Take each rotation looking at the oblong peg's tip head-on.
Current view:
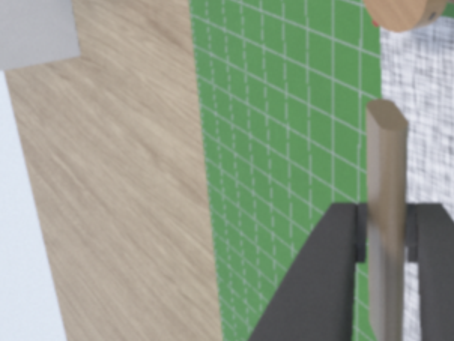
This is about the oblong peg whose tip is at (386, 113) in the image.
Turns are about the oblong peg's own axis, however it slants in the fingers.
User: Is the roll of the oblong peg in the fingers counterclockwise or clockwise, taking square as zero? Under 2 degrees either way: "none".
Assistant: counterclockwise
